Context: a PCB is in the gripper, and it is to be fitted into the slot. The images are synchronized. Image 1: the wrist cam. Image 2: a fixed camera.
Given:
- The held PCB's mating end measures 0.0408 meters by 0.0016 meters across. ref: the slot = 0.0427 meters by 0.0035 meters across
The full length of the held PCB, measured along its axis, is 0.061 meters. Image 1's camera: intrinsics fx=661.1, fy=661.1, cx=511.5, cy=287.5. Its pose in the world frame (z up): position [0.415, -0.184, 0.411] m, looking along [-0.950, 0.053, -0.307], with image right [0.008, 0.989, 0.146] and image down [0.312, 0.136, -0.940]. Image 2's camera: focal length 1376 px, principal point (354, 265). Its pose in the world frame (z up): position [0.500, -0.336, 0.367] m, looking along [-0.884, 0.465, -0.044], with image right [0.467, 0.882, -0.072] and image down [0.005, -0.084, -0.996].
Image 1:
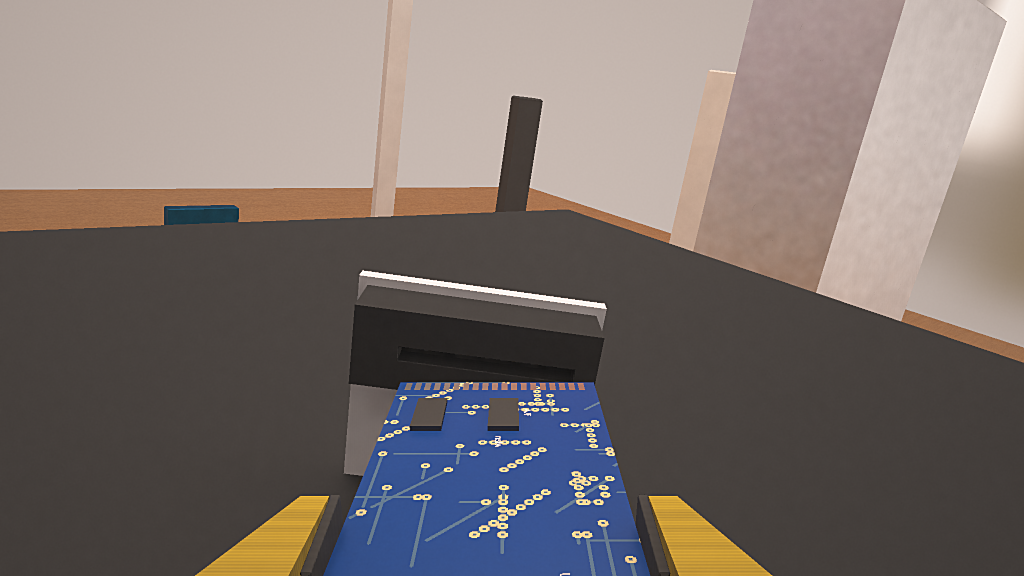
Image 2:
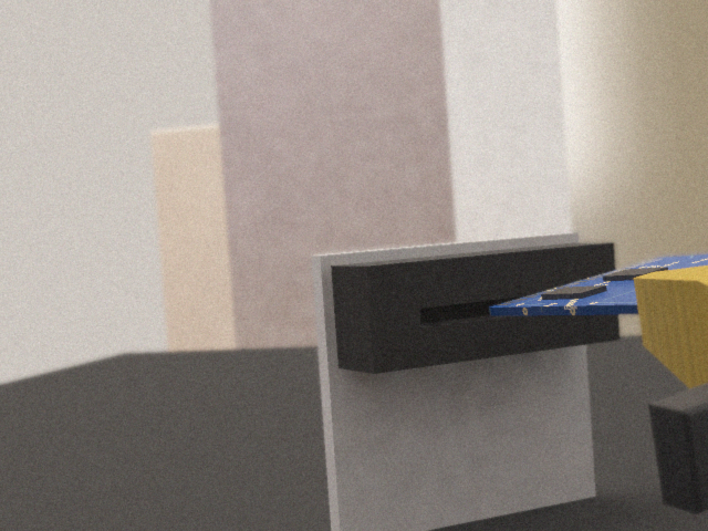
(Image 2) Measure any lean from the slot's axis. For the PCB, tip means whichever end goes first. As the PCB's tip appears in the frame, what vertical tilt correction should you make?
Tip tilted up
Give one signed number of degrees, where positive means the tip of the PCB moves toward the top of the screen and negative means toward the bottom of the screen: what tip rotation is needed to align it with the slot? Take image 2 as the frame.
2.4
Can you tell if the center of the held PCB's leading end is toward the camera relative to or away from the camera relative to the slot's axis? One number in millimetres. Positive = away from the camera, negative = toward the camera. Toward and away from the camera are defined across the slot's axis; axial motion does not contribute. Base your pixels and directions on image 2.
+1.7
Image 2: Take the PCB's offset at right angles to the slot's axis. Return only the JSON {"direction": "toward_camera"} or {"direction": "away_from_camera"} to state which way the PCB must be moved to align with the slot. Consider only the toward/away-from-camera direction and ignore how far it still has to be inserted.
{"direction": "toward_camera"}
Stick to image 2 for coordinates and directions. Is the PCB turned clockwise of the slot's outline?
No.
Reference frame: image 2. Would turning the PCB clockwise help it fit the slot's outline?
Yes.
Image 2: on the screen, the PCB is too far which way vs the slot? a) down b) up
b
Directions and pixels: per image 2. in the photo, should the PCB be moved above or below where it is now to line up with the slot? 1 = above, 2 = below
2
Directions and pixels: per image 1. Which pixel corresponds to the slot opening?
(486, 365)
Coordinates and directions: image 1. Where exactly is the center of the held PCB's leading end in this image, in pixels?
(497, 385)
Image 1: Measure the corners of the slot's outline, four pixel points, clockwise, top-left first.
(398, 347), (574, 370), (572, 383), (397, 360)
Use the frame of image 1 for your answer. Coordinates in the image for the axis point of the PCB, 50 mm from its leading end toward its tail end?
(489, 532)
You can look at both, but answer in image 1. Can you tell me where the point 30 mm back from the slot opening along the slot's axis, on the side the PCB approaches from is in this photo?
(481, 429)
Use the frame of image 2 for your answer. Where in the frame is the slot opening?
(511, 307)
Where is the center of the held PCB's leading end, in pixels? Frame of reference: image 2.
(577, 285)
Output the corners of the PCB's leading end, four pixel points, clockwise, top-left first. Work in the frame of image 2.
(488, 307), (657, 257), (659, 265), (490, 315)
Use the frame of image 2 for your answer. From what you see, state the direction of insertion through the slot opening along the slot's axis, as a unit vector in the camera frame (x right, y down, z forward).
[-0.47, -0.01, 0.88]
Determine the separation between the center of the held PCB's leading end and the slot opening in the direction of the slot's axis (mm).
19.1 mm
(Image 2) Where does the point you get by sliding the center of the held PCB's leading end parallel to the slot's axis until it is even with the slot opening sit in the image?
(519, 283)
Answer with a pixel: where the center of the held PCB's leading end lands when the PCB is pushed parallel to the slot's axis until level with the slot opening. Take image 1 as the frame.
(498, 349)
